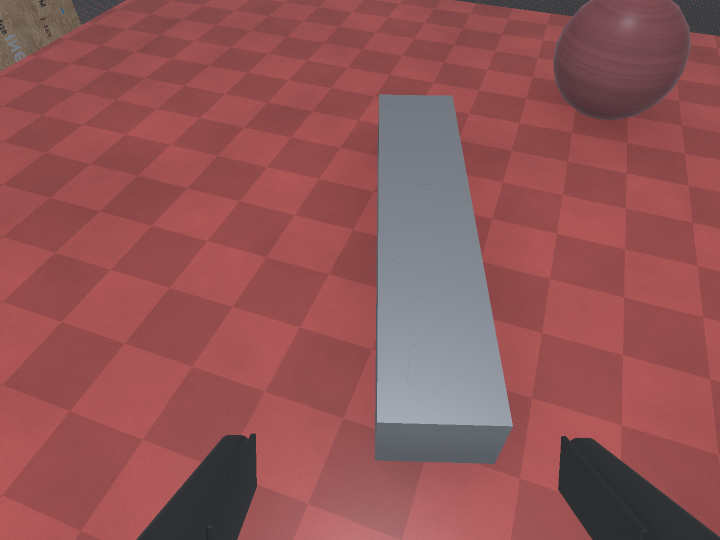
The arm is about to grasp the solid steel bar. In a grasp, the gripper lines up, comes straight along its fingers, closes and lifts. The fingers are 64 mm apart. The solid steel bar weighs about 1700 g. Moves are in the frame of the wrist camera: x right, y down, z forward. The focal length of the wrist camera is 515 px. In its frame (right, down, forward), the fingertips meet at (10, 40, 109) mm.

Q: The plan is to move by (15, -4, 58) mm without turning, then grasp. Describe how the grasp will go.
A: It swings in the fingers, since they grip too far from its center of mass.
